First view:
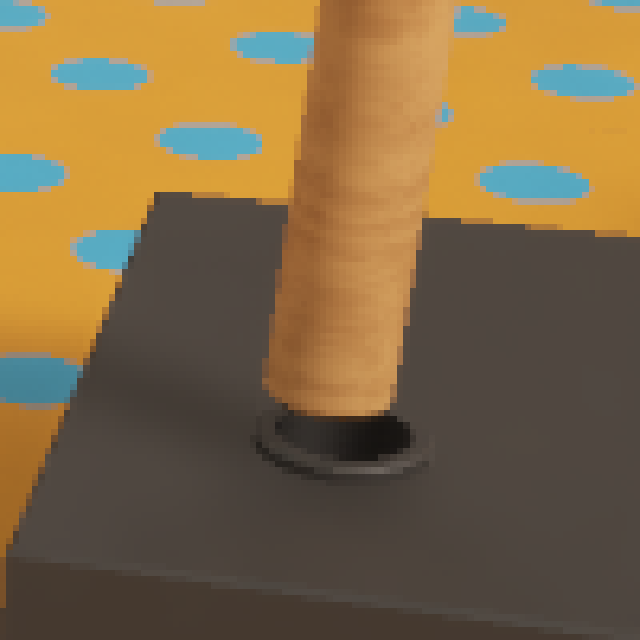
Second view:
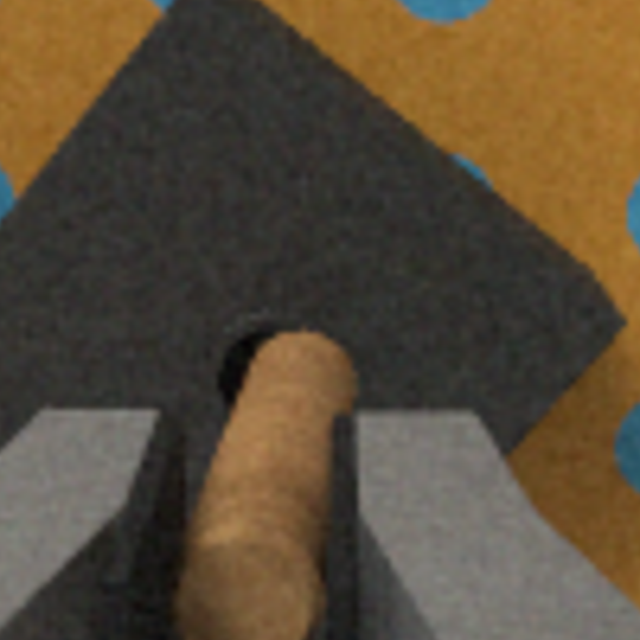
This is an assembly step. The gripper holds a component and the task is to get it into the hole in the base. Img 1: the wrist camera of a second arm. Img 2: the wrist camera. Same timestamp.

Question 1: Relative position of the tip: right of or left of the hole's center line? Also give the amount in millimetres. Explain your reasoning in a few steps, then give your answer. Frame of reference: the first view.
Tip at [326, 397], hole at [344, 431]
Gap along the axis ≈ 4.4 mm
Pushed straight in, it lands at [322, 444]
Its miss has a component of 20.7 px left
Scale that way ≈ 12.26 px/mm
Offset = 20.7 / 12.26 = 1.7 mm
Answer: 1.7 mm left
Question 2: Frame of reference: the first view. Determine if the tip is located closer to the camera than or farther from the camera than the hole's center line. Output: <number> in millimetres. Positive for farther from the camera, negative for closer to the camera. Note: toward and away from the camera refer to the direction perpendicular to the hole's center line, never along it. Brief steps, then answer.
The first view: tip at [326, 397], hole at [344, 431]
The second view: tip at [302, 381], hole at [273, 382]
Let g be the gap along the axis, d the offset away from the first view's camera, and s the offset to the right in the first view
s ≈ -1.7 mm
In the first view it looks 2.7 mm out along the axis: 0.91 g + 0.42 d = 2.7
In the second view it looks -0.5 mm out along the axis: 0.28 g + 0.85 d - 0.44 s = -0.5
Solving: g = 4.3 mm, d = -2.9 mm
Answer: -2.9
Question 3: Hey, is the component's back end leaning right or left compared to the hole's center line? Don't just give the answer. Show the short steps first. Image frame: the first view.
Tip at [326, 397]
30 mm back along its center line: [378, 62]
If it were straight, that would be at [360, 61]
The difference has a component of 18.7 px right
At about 12.99 px/mm, that's 18.7 / 12.99 = 1.4 mm
Its back end leans asin(1.4 / 30) = 3° that way, so its tip points left
Answer: right
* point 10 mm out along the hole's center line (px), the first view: [355, 324]
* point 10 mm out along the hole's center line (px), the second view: [268, 410]
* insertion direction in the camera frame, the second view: [0.09, -0.20, 0.98]
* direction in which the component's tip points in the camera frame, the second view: [0.13, -0.18, 0.98]
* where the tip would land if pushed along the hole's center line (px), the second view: [303, 369]
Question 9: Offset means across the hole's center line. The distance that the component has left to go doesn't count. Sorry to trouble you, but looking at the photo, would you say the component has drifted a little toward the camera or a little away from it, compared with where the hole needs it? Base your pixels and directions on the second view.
toward
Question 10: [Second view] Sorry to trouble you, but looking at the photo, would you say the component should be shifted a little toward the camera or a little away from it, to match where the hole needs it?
away
